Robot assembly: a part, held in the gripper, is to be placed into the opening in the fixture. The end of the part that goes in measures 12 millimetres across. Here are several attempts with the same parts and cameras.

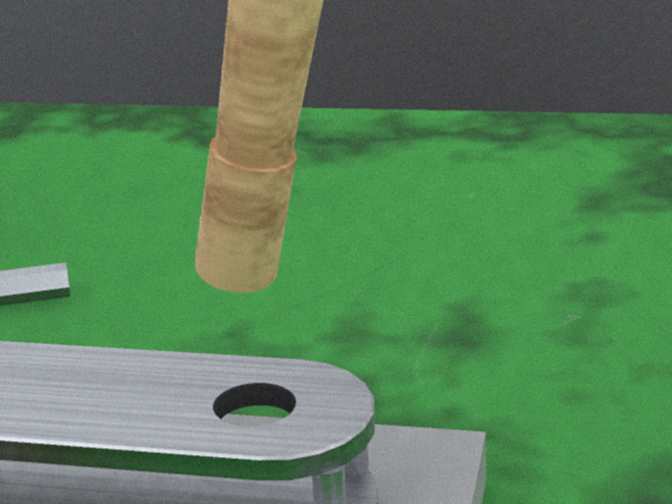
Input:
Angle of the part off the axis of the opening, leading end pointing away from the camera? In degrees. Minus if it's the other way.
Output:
+7

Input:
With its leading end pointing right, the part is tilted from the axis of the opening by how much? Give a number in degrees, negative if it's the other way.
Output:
-11
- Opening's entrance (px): (254, 404)
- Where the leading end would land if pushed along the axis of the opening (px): (248, 432)
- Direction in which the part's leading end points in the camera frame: [-0.14, 0.85, 0.51]

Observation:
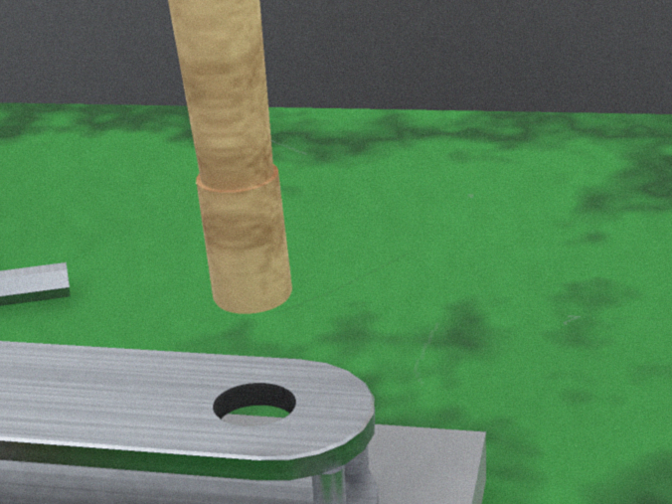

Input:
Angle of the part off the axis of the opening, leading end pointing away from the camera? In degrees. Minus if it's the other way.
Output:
+1

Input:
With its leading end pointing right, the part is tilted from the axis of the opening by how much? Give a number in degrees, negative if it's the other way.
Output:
+3
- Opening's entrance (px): (254, 404)
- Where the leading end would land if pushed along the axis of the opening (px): (261, 406)
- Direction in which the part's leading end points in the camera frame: [0.11, 0.89, 0.43]

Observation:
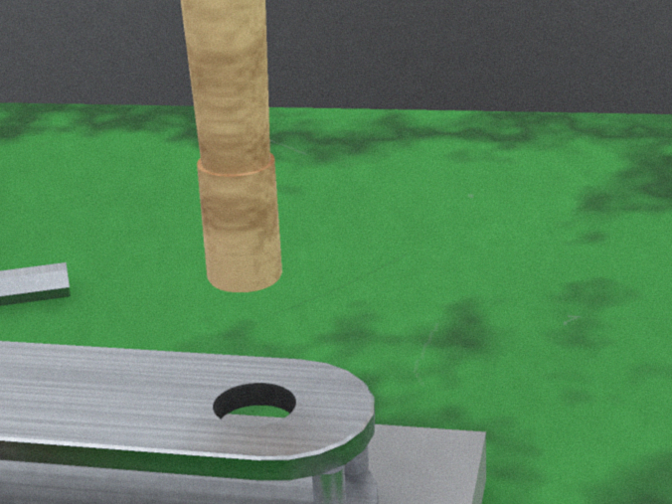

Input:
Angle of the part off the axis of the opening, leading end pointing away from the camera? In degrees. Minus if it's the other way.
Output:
0

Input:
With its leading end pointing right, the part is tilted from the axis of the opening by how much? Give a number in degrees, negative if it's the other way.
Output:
0
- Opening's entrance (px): (254, 404)
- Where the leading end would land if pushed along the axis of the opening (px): (251, 365)
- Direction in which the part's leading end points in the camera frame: [0.06, 0.90, 0.42]

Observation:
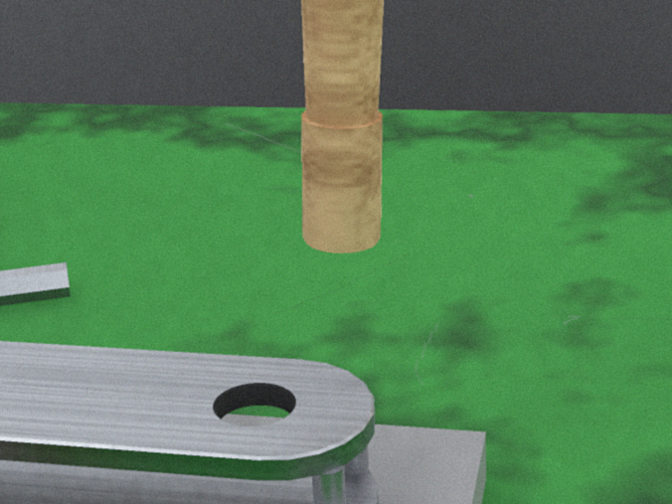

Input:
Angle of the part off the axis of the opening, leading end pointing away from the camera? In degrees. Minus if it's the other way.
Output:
-2

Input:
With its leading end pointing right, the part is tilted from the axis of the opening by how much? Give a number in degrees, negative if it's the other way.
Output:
-3
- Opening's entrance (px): (254, 404)
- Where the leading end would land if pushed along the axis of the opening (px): (348, 377)
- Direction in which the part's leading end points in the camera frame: [0.01, 0.92, 0.39]

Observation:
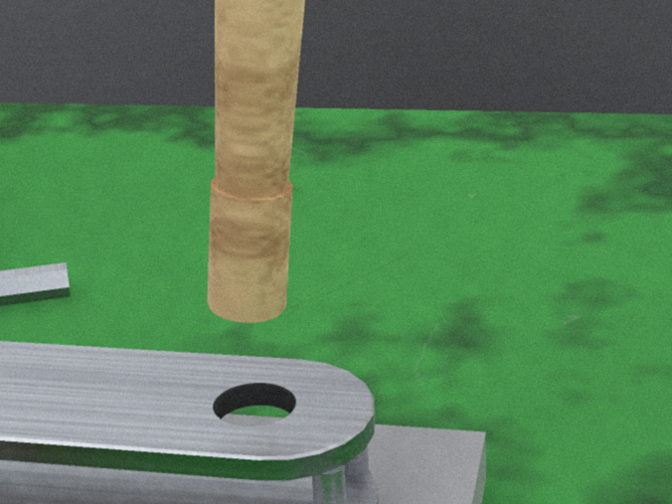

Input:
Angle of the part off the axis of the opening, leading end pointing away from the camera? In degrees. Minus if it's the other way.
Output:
0

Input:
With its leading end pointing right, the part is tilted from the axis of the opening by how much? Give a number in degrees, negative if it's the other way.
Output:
-6
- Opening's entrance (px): (254, 404)
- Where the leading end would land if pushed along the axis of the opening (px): (254, 404)
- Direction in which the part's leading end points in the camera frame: [-0.05, 0.91, 0.41]

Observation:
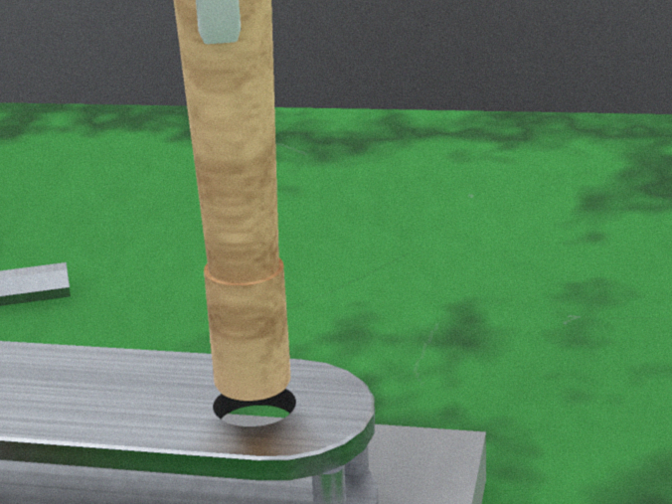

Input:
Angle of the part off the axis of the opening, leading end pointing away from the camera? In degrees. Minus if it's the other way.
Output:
0

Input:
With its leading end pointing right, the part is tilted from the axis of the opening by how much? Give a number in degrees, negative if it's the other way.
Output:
0
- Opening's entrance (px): (254, 404)
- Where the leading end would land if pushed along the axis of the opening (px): (254, 404)
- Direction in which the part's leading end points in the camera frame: [0.06, 0.90, 0.42]

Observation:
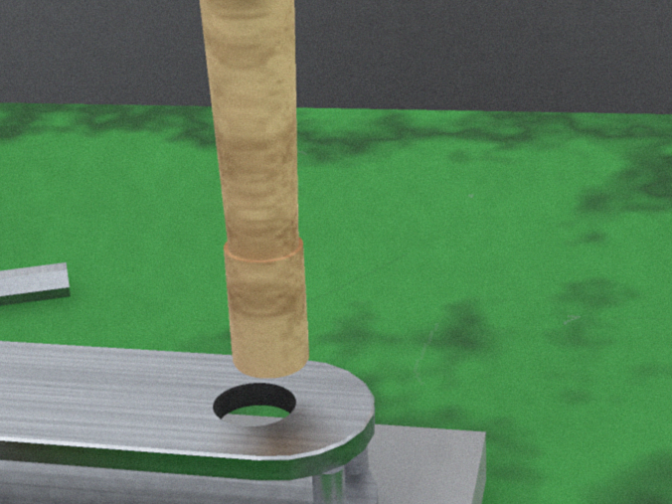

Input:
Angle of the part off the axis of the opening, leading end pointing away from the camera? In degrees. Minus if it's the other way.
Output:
0

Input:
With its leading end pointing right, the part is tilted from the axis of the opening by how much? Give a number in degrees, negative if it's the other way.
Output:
0
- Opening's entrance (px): (254, 404)
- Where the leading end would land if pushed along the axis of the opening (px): (273, 396)
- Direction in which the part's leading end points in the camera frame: [0.05, 0.91, 0.42]

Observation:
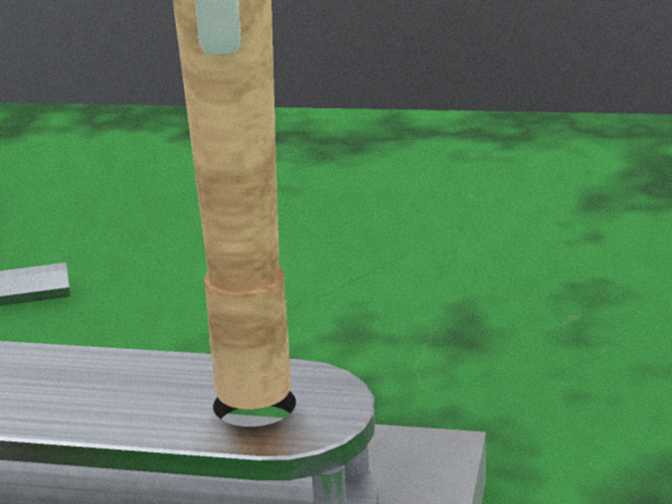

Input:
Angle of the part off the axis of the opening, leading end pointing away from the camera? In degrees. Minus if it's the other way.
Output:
0

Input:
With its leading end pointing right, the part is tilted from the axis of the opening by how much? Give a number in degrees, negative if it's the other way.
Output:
0
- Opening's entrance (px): (254, 404)
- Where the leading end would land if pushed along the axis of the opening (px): (254, 403)
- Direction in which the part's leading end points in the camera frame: [0.06, 0.90, 0.42]
